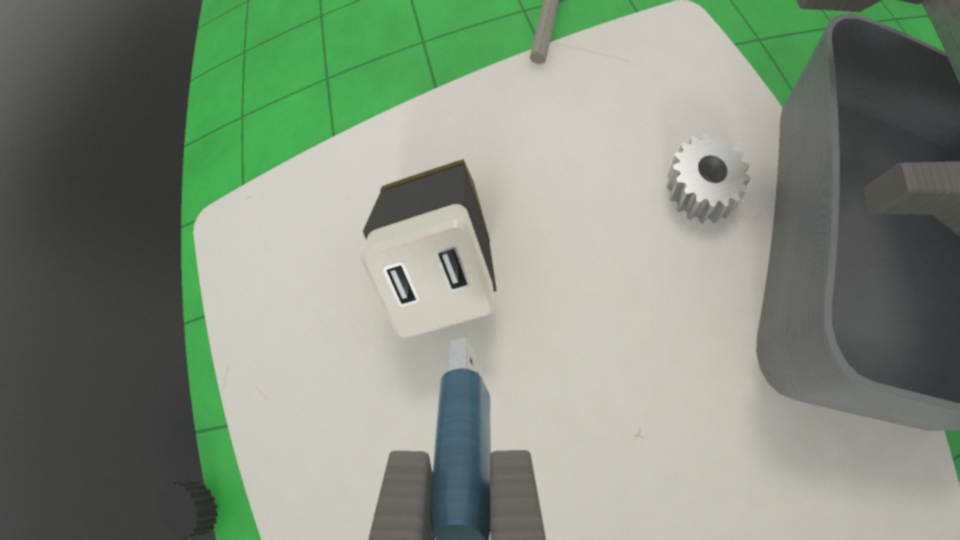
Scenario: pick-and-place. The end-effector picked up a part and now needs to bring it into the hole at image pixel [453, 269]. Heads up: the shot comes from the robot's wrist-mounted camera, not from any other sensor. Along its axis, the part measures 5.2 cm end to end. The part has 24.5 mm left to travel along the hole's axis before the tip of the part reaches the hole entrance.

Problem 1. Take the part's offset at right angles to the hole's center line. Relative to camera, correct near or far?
Near
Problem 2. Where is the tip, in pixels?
(466, 354)
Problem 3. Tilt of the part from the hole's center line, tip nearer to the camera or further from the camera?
Nearer
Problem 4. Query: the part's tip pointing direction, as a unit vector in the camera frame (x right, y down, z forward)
[0.00, -0.55, 0.83]
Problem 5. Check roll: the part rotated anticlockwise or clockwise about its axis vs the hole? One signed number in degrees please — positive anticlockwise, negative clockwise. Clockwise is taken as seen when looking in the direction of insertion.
1
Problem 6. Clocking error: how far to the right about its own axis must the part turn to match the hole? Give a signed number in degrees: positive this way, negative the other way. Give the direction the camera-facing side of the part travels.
1
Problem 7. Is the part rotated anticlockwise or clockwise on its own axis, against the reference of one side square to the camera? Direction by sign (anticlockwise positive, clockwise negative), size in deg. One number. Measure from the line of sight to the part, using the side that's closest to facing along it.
21
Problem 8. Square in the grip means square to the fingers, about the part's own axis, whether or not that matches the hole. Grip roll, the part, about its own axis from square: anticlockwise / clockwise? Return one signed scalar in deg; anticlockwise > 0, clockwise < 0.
17
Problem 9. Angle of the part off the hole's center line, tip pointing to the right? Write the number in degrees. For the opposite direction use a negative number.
3
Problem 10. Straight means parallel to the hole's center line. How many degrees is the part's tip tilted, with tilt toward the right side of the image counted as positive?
3°
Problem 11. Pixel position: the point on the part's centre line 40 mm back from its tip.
(462, 487)
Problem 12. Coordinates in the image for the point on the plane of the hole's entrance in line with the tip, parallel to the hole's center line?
(465, 305)
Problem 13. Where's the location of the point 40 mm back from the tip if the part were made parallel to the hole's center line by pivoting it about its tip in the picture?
(471, 475)
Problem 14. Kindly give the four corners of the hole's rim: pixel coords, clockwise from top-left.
(437, 253), (454, 248), (468, 285), (451, 289)
